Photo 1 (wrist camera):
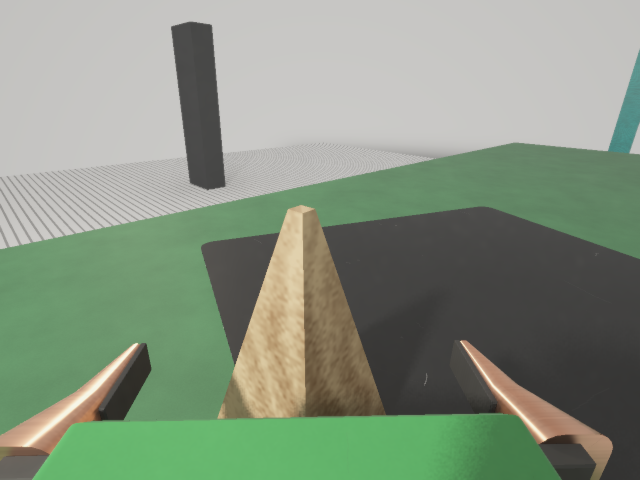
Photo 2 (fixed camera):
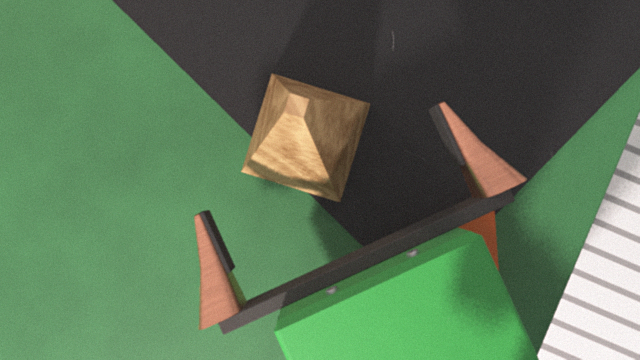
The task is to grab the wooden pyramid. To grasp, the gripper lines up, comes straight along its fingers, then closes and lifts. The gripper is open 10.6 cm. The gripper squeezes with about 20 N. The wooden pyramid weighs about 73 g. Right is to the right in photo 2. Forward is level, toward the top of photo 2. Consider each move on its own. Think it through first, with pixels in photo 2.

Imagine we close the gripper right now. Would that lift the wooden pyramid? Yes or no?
Open fingertips: (206, 210) and (431, 107)
Their height above the table: 5.4 cm
Way in: clear.
The fingers overlap it by 0.7 cm from their tips.
They meet a corner or a slope.
That's too steep for friction to hold.
Answer: No

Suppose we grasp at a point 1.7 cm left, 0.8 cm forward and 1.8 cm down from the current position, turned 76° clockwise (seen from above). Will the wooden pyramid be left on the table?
Open fingertips: (211, 54) and (352, 231)
Their height above the table: 3.6 cm
Way in: clear.
The fingers overlap it by 1.6 cm from their tips.
They meet a corner or a slope.
That's too steep for friction to hold.
Answer: Yes

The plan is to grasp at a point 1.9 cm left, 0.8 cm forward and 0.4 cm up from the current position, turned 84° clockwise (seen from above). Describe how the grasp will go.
Open fingertips: (210, 31) and (338, 248)
Their height above the table: 5.9 cm
Way in: clear.
The fingers overlap it by 0.8 cm from their tips.
They meet a corner or a slope.
That's too steep for friction to hold.
Answer: It slips out as the fingers close.

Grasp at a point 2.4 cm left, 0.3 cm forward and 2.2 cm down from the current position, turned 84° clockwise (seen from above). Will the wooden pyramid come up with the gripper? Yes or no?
Open fingertips: (211, 58) and (324, 250)
Their height above the table: 3.2 cm
Way in: clear.
The fingers overlap it by 1.0 cm from their tips.
They meet a corner or a slope.
That's too steep for friction to hold.
Answer: No

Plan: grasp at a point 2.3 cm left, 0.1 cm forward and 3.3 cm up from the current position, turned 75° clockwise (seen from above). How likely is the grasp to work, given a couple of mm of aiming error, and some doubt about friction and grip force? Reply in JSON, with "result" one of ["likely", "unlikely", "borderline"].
Open fingertips: (161, 38) and (350, 264)
Their height above the table: 8.7 cm
Way in: clear.
Between the pads: nothing. They close 0.9 cm short of it.
Answer: {"result": "unlikely"}
